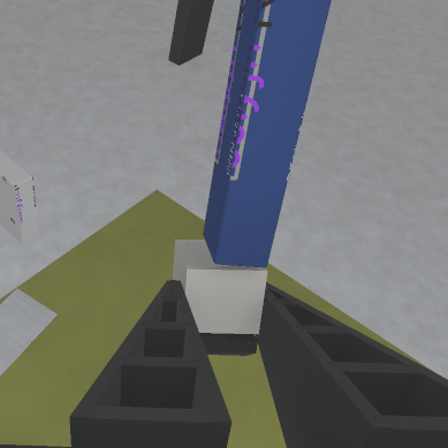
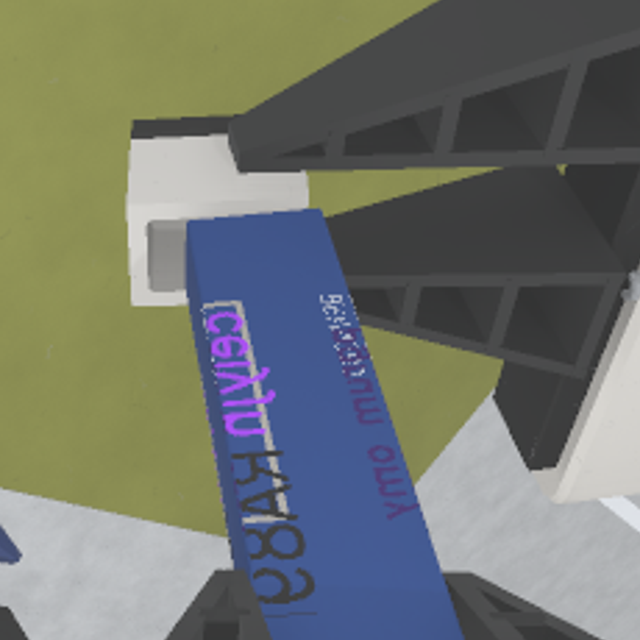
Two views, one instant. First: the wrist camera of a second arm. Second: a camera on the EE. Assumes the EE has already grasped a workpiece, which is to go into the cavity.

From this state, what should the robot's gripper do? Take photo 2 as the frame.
Swing the workpiece's tail end 6.4° left and 2.5° away from the camera, pivoting on its tip. Shift the workpiece 5.3 mm left and 2.4 mm away from the camera. Then guide it straight in.

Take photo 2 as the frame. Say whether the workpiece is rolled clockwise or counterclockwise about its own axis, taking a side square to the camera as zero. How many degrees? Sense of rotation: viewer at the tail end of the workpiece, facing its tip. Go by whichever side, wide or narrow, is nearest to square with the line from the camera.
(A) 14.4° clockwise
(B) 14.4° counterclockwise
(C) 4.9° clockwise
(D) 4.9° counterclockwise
A
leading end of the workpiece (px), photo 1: (232, 249)
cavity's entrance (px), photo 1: (216, 253)
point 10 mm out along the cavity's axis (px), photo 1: (220, 215)
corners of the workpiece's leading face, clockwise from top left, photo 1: (202, 234), (248, 237), (267, 268), (214, 264)
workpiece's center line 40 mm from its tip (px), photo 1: (267, 73)
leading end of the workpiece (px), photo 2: (251, 250)
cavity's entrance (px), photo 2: (215, 255)
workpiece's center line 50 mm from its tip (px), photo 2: (312, 497)
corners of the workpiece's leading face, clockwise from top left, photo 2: (185, 219), (322, 206), (313, 278), (185, 290)
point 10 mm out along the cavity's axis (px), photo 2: (215, 298)
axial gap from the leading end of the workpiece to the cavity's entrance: 2.6 mm
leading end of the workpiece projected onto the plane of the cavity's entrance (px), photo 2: (250, 239)
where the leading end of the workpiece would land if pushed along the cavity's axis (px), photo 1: (231, 259)
